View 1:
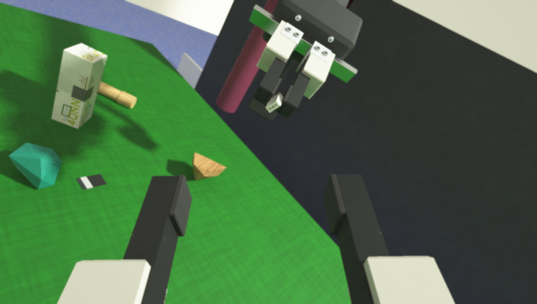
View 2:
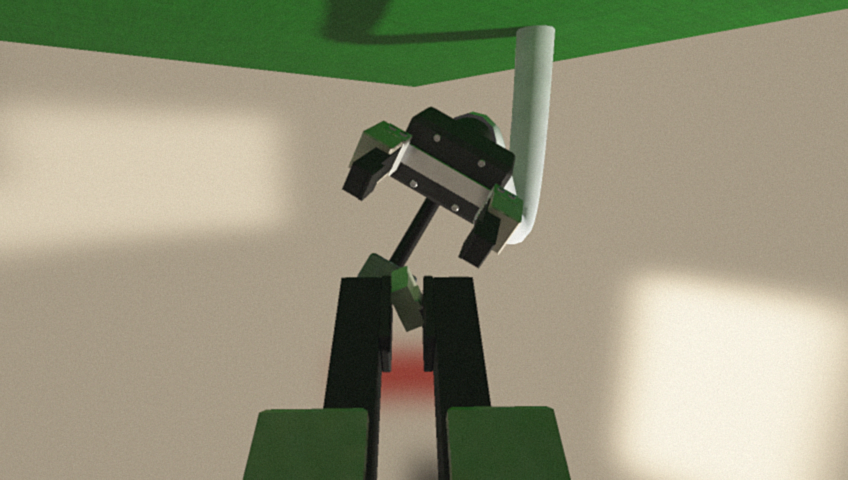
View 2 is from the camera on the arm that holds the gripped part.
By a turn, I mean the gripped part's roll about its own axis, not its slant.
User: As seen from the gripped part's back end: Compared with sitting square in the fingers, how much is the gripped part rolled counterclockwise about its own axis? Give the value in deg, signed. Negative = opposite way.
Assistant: 23
